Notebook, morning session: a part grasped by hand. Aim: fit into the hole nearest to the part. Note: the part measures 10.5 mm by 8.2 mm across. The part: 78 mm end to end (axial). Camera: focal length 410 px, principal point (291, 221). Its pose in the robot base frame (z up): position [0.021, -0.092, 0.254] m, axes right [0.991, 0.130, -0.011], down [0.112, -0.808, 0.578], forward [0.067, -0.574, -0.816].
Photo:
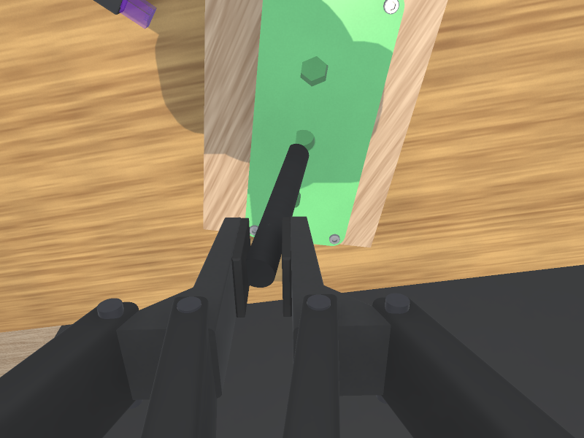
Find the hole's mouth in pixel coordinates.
(303, 141)

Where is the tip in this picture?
(297, 155)

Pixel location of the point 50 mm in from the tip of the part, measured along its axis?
(275, 219)

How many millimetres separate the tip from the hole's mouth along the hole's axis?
15.6 mm

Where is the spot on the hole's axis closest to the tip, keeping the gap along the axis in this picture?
(303, 156)

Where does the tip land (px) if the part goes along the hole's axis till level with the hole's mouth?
(296, 140)

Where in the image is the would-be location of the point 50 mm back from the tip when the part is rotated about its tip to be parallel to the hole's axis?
(297, 221)

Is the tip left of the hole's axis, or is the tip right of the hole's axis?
left

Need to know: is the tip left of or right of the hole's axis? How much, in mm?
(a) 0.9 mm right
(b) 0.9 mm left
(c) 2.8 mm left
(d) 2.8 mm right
c

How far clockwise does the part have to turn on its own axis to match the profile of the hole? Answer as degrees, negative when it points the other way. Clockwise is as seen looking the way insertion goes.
8

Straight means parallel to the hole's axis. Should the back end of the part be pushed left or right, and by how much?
Right, 8°

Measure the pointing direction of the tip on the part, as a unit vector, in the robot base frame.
[0.15, 0.01, -0.99]

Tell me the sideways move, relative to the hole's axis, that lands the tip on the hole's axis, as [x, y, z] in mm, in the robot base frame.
[2.9, -0.4, 0.0]

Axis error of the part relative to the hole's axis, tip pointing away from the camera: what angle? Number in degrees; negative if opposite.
1

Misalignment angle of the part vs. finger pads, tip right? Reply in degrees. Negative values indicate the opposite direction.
10

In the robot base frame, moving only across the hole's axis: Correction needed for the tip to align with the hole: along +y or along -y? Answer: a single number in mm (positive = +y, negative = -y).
-0.4

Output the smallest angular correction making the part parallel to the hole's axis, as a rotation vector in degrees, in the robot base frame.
[0, 8, 0]

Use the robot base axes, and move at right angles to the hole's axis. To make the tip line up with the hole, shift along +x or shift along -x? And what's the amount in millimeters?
+x, 2.9 mm

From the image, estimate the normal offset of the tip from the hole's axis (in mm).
2.9 mm
